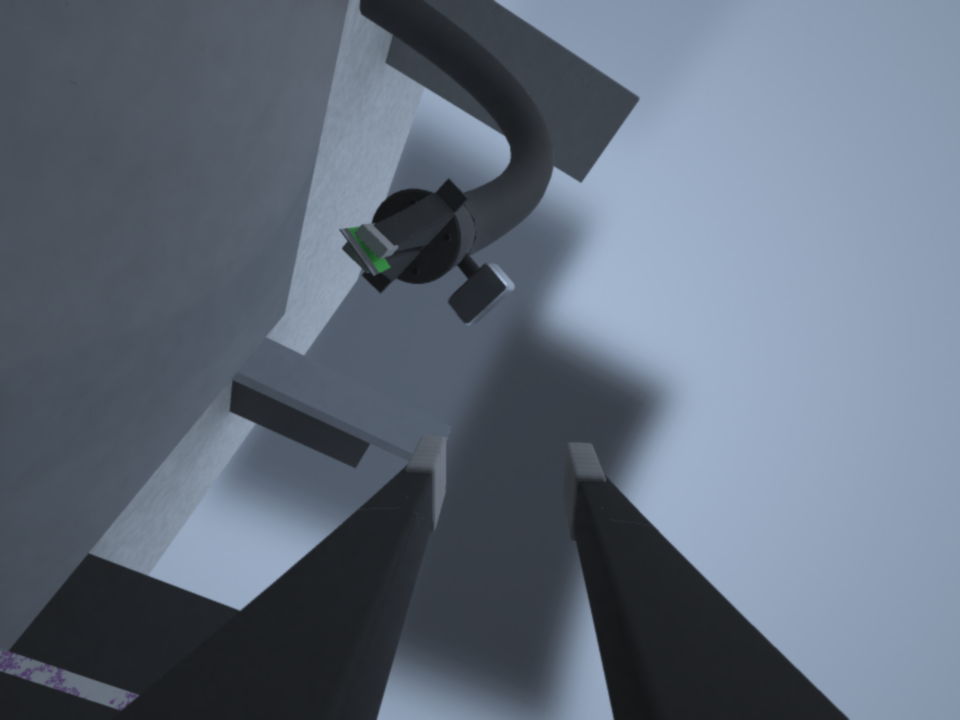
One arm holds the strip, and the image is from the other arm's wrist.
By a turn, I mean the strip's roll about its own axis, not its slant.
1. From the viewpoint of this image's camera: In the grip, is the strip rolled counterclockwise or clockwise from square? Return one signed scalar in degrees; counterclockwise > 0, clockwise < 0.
-11.4
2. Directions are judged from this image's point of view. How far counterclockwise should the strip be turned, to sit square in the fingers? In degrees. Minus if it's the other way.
11.4
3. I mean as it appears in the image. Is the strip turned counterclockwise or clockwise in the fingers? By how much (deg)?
11.4 degrees clockwise
